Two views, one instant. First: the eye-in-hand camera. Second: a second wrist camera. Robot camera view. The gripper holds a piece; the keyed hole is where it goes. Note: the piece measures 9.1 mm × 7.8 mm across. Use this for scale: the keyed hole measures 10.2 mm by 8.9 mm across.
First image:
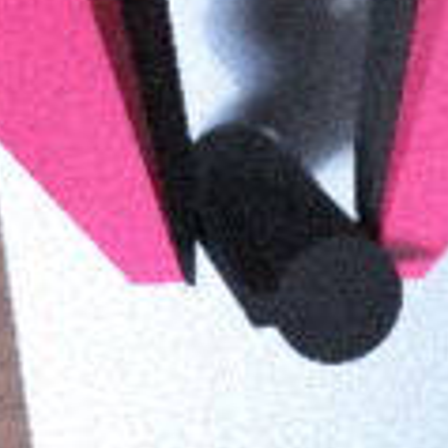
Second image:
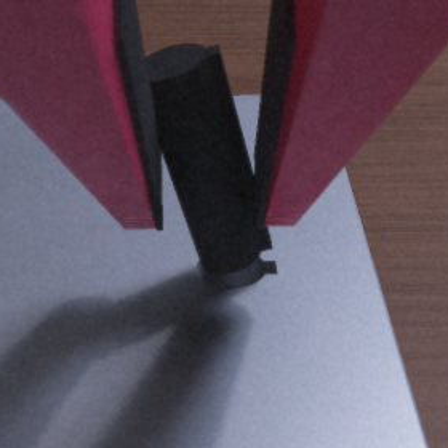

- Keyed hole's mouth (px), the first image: (240, 180)
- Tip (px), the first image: (239, 181)
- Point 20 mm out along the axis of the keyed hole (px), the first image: (235, 292)
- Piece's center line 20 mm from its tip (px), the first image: (316, 274)
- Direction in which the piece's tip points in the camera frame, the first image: [-0.29, -0.50, 0.82]
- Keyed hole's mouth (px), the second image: (231, 268)
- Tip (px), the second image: (231, 253)
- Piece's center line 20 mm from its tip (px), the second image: (183, 104)
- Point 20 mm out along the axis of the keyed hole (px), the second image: (231, 114)
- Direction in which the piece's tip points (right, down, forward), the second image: [0.24, 0.68, 0.69]
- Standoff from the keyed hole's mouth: 3 mm
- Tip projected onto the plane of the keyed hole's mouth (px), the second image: (231, 271)
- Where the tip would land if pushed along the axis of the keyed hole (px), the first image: (240, 169)
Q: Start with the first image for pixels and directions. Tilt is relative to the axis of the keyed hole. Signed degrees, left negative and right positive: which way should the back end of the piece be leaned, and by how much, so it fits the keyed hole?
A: -14°
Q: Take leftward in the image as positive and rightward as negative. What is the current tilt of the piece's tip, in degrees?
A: 14°
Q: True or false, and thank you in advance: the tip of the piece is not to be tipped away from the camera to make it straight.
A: True
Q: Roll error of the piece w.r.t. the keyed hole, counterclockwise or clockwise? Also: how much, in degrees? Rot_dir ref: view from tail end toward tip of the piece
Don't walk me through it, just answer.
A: 0°
